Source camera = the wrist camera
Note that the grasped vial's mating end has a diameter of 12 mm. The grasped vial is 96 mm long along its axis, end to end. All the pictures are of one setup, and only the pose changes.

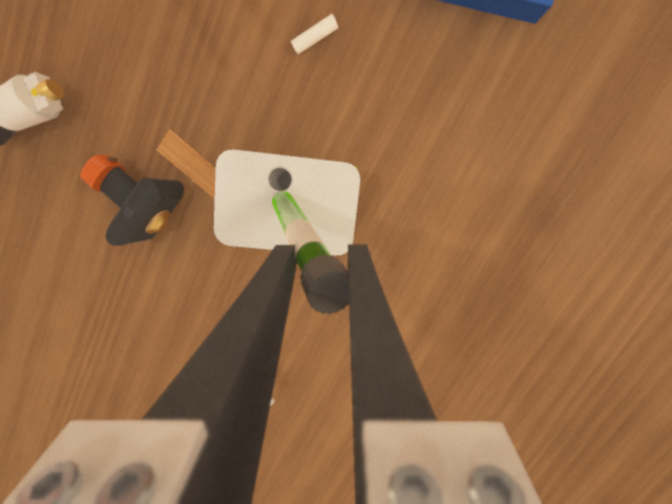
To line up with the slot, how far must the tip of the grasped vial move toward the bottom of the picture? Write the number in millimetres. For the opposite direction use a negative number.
-12
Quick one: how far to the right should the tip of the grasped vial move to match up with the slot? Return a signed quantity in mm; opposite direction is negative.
-2
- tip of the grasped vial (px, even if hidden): (282, 201)
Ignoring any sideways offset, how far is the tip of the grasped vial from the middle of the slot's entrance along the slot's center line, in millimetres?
Hard to tell from nearly end-on: about 0 to 12 mm. A look from the side would help.

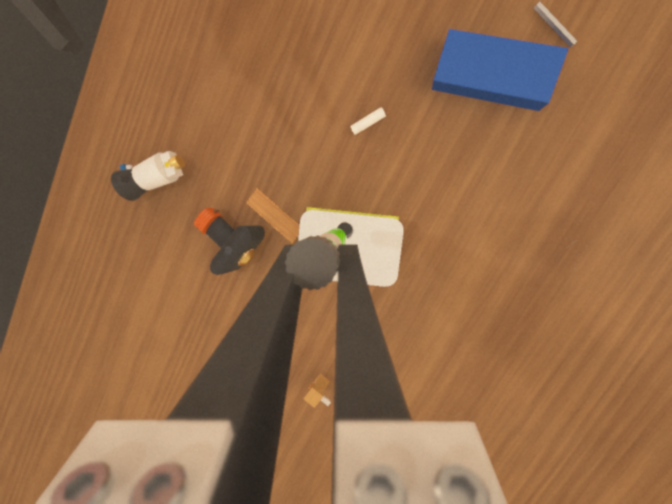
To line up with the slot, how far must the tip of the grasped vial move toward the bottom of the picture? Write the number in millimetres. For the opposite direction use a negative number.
-1
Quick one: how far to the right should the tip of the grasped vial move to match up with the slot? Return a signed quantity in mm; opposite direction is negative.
4
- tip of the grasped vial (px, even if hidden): (336, 238)
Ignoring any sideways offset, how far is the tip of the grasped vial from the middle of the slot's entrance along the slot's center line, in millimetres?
Hard to tell from nearly end-on: about 46 to 71 mm. A look from the side would help.

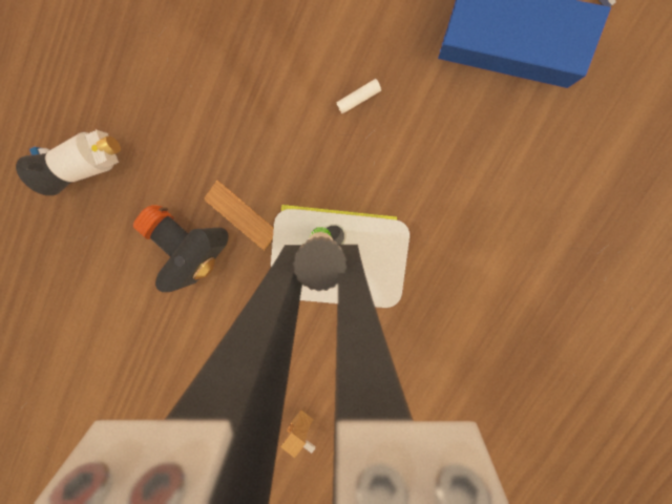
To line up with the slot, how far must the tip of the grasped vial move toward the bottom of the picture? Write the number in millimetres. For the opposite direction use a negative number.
0
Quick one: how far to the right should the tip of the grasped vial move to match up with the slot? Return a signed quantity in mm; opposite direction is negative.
8
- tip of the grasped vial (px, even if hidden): (320, 236)
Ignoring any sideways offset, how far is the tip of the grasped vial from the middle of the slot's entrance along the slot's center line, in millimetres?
Hard to tell from nearly end-on: about 0 to 9 mm. A look from the side would help.

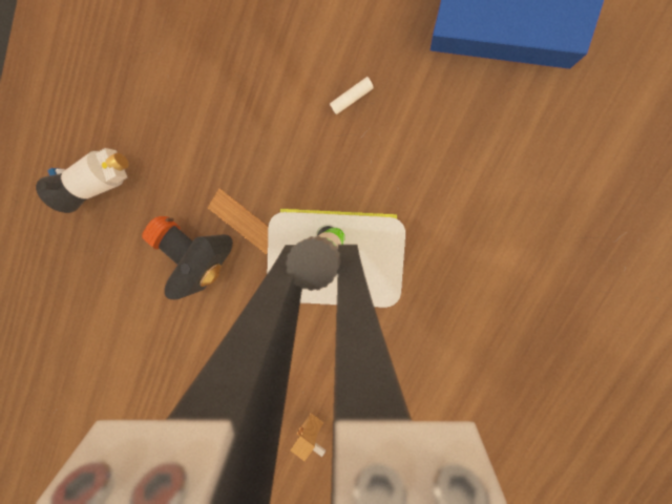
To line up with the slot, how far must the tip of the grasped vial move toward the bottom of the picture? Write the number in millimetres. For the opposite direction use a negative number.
0
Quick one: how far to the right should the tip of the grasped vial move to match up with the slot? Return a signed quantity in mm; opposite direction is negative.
-4
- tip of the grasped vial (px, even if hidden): (334, 237)
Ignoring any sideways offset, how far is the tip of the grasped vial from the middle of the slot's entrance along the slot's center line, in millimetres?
Hard to tell from nearly end-on: about 0 to 9 mm. A look from the side would help.

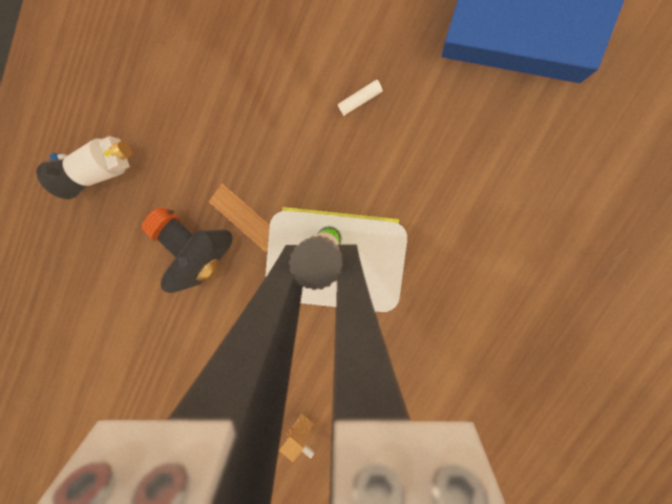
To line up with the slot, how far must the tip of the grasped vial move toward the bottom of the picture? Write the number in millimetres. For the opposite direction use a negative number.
0
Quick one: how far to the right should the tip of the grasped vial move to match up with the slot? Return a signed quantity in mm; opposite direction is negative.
0
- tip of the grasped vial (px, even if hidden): (329, 238)
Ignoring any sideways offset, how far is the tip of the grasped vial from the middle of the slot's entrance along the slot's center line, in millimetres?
Hard to tell from nearly end-on: about 0 to 7 mm. A look from the side would help.

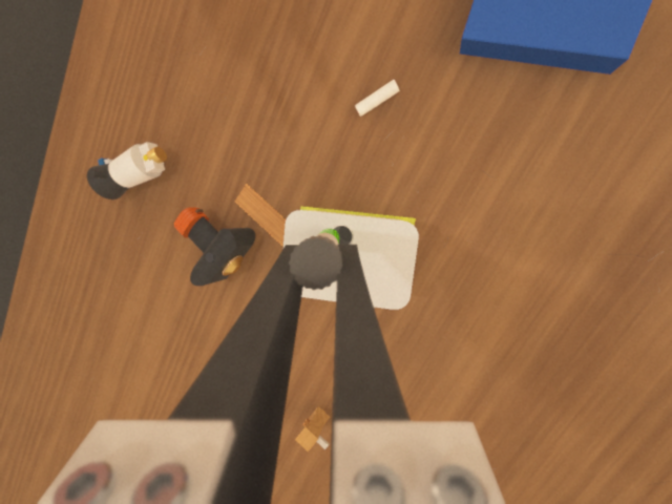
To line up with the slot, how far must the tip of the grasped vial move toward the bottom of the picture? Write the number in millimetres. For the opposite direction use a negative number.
-1
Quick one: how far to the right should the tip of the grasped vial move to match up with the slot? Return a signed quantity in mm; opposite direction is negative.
6
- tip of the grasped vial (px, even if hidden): (329, 238)
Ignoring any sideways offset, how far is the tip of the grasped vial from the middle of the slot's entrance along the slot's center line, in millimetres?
Hard to tell from nearly end-on: about 0 to 14 mm. A look from the side would help.

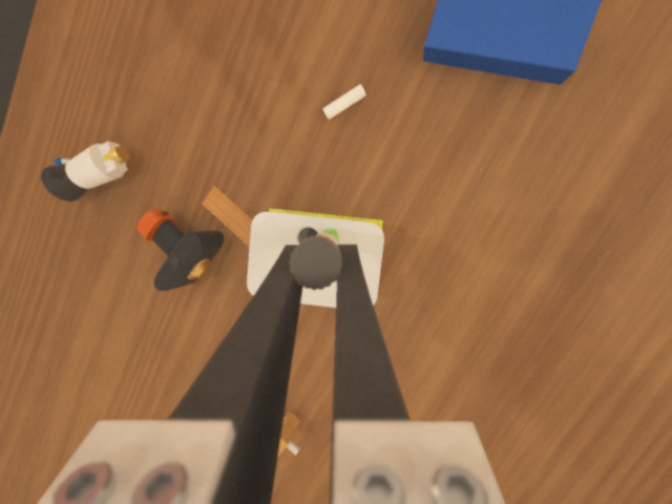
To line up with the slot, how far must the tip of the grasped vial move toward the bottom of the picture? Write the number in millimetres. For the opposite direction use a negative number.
0
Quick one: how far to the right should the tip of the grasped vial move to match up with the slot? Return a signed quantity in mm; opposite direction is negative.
-13
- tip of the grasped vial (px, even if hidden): (329, 238)
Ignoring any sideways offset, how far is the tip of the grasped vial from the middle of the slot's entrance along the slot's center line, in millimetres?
Hard to tell from nearly end-on: about 0 to 12 mm. A look from the side would help.

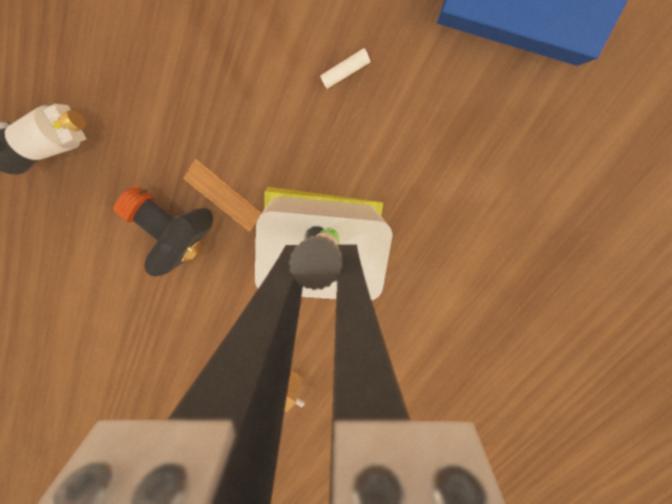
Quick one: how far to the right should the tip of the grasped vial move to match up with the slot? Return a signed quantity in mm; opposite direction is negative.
-7
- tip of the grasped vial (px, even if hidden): (329, 238)
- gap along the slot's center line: 3 mm
